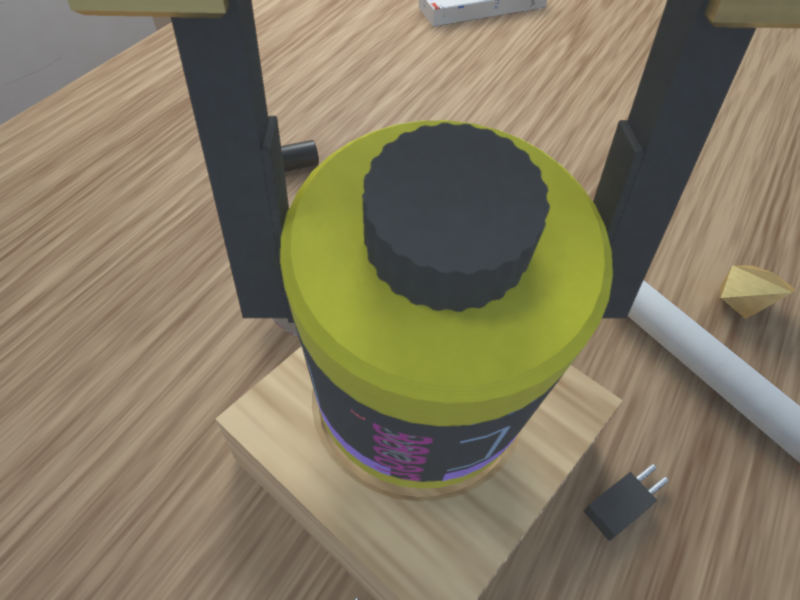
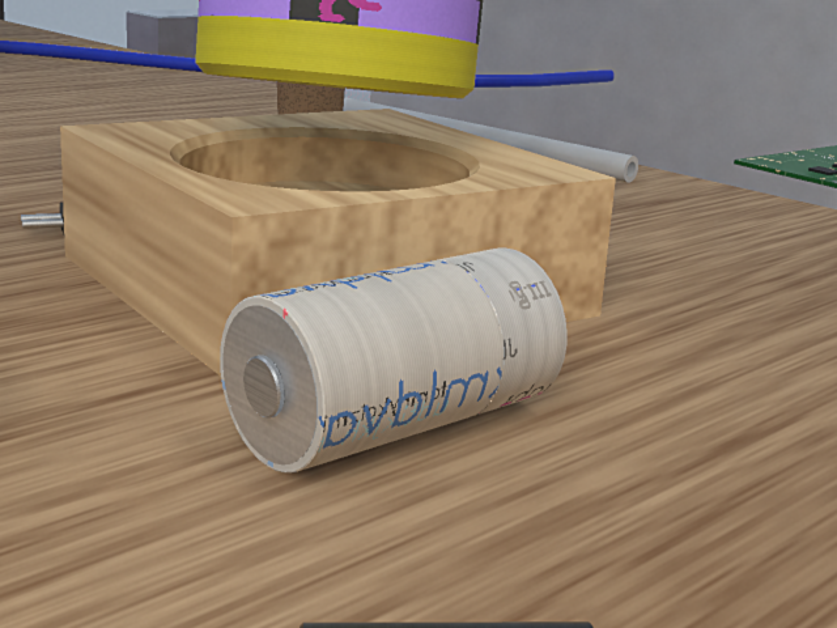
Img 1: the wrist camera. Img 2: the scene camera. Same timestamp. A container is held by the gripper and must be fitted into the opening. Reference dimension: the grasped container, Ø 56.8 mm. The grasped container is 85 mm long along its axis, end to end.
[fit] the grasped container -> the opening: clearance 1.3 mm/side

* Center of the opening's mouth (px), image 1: (418, 395)
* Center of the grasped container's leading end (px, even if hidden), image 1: (421, 383)
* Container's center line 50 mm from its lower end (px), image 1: (436, 299)
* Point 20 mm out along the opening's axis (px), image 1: (422, 360)
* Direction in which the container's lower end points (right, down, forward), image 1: [-0.03, 0.46, 0.89]
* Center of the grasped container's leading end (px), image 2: (335, 86)
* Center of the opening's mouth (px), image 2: (326, 155)
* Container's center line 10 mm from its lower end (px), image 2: (339, 36)
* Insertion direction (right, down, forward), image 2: [-0.06, 0.95, 0.32]
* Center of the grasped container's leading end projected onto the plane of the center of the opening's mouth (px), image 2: (332, 152)
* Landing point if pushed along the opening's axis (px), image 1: (418, 406)

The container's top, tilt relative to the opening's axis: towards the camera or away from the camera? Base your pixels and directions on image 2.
Away

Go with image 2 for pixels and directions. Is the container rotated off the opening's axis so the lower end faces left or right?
Left

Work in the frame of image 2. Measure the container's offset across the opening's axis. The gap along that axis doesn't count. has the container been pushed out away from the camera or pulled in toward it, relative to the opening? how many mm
pushed out away from the camera, 4 mm

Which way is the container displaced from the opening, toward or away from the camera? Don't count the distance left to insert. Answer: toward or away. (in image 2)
away

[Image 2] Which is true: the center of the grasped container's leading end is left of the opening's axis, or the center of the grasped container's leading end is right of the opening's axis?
Right

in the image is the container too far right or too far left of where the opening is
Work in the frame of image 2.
too far right

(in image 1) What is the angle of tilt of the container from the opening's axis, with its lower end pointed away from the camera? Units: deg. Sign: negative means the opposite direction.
+9
